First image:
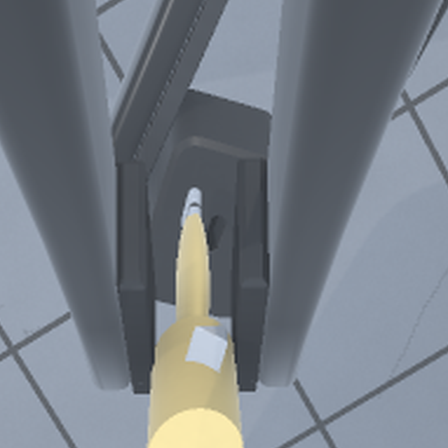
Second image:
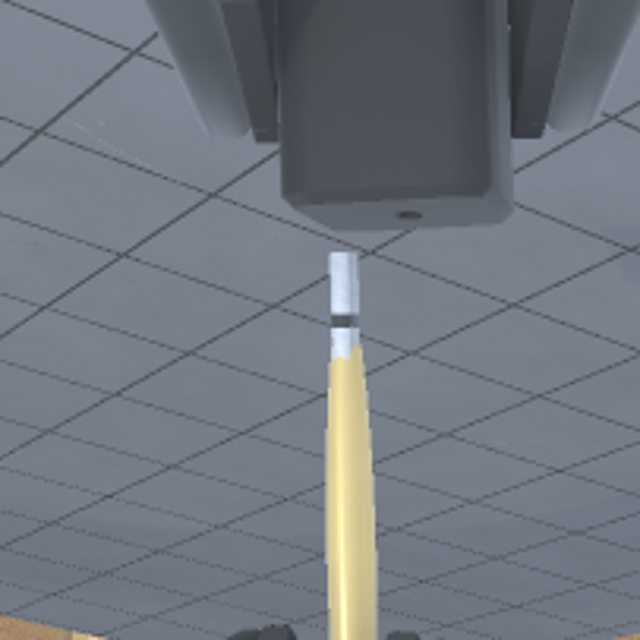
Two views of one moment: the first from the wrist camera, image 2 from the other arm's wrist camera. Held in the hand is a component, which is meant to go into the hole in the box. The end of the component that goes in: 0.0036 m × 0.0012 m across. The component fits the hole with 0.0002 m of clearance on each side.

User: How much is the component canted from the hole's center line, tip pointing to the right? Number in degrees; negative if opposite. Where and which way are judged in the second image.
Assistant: 1
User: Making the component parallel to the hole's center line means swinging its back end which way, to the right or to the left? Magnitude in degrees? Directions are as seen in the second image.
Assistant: Right, 1 deg
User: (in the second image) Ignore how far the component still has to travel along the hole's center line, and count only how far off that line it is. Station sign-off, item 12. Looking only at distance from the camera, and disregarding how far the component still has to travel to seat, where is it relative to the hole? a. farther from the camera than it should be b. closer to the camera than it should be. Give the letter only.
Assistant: b
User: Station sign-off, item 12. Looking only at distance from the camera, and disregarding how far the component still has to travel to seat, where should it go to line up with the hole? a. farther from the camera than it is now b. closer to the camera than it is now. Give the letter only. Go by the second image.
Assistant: a
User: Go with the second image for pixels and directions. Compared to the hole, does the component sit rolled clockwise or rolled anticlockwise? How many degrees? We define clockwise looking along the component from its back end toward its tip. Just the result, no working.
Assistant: Anticlockwise, 3 deg
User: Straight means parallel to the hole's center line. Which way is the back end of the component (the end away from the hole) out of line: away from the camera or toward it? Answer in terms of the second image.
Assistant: Away from the camera
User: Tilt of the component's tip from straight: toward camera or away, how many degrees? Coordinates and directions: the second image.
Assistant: Toward, 3°
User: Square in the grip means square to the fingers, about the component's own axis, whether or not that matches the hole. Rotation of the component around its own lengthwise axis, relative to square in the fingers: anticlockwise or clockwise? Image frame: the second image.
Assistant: Clockwise
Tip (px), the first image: (191, 204)
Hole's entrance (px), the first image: (214, 233)
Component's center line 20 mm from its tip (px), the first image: (192, 295)
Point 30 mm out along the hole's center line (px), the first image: (231, 367)
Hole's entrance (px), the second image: (408, 215)
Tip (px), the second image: (343, 253)
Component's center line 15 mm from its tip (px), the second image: (350, 500)
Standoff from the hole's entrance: 2 mm
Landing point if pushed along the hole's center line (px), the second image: (342, 213)
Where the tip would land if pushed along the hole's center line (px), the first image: (190, 195)
